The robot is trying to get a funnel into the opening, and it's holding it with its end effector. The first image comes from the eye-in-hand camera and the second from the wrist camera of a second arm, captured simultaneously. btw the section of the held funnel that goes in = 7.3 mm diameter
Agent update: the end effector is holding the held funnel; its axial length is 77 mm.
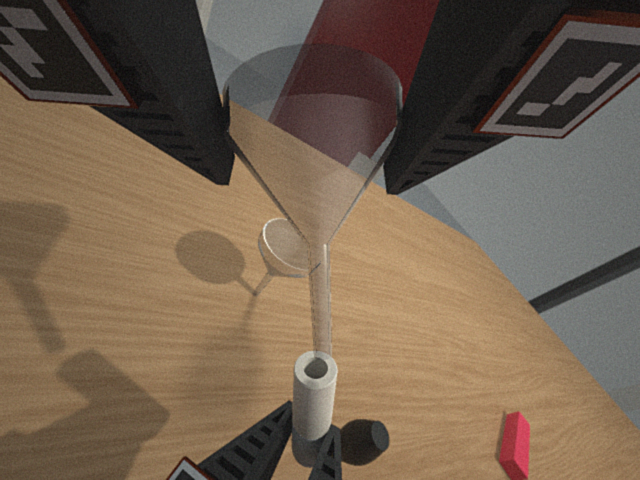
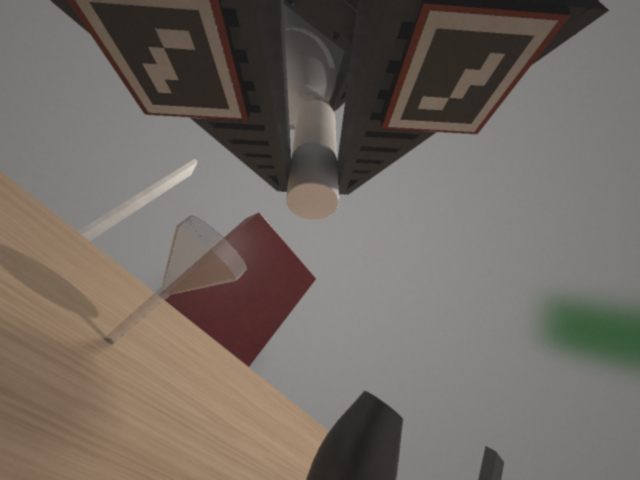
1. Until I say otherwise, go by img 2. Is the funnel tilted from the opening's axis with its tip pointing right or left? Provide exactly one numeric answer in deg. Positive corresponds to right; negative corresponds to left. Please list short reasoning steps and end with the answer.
Tip at x=323, y=106
50 mm back along its center line: x=300, y=88
If it were straight, that would be at x=323, y=58
The difference has a component of 22.7 px left
At about 1.84 px/mm, that's 22.7 / 1.84 = 12.3 mm
Its rear end leans asin(12.3 / 50) = 14° that way, so its tip points right
Answer: 14

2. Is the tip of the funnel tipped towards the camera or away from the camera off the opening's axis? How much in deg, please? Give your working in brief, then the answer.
Tip at x=323, y=106
50 mm back along its center line: x=300, y=88
If it were straight, that would be at x=323, y=58
The difference has a component of 27.9 px away from the camera
At about 2.11 px/mm, that's 27.9 / 2.11 = 13.2 mm
Its rear end leans asin(13.2 / 50) = 15° that way, so its tip points towards the camera
Answer: 15° towards
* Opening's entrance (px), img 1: x=315, y=367
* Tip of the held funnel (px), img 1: x=322, y=355
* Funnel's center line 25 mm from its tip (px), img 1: x=319, y=277
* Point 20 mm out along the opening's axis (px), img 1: x=319, y=320
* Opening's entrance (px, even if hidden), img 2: x=315, y=119
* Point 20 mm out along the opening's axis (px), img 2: x=316, y=95
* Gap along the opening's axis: 8.0 mm
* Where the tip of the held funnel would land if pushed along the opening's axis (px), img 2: x=322, y=117
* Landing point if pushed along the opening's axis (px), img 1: x=321, y=373
